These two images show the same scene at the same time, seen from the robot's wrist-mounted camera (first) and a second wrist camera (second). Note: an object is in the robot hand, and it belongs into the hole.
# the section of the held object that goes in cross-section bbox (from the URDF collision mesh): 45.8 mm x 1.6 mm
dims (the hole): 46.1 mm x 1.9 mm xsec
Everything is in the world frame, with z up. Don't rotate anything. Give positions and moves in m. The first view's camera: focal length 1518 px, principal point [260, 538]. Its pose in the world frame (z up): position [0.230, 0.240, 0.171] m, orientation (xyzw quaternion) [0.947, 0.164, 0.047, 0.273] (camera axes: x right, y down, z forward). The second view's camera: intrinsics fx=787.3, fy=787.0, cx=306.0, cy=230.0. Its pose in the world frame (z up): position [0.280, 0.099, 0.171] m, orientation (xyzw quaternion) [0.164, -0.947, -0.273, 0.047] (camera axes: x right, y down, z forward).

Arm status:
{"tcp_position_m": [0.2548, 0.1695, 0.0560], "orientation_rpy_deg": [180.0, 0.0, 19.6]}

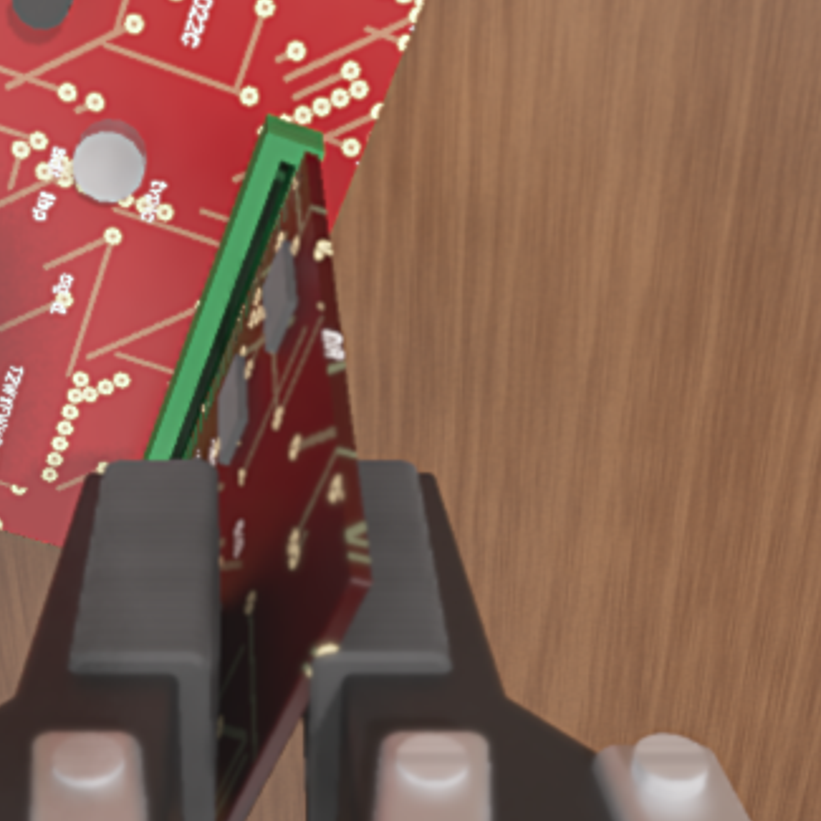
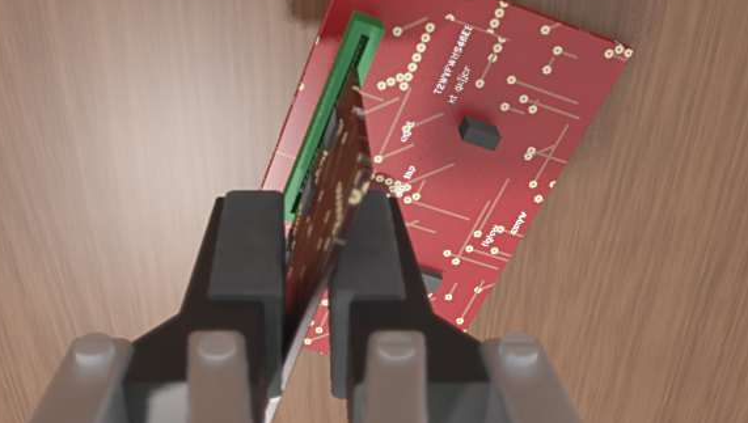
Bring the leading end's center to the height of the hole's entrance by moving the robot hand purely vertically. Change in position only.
[0.0000, 0.0000, -0.0075]
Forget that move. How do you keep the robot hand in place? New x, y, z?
[0.2548, 0.1695, 0.0560]
